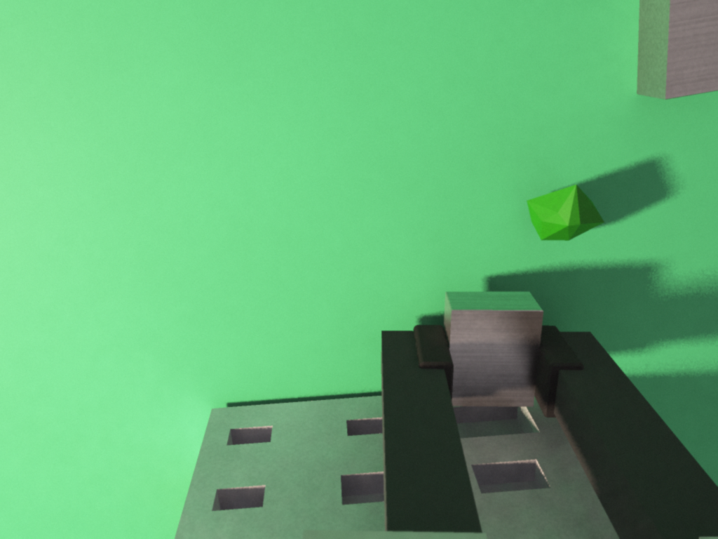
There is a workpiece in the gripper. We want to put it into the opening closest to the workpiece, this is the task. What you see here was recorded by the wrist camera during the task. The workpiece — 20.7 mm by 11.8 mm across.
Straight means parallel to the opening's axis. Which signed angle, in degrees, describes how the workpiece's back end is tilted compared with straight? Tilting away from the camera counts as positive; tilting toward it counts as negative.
+4°
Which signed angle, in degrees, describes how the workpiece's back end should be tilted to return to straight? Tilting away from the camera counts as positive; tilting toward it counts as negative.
-4°
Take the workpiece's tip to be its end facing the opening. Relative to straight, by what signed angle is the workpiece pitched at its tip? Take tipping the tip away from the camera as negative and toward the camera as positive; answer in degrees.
+4°
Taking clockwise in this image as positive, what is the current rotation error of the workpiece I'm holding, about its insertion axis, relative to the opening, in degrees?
+5°
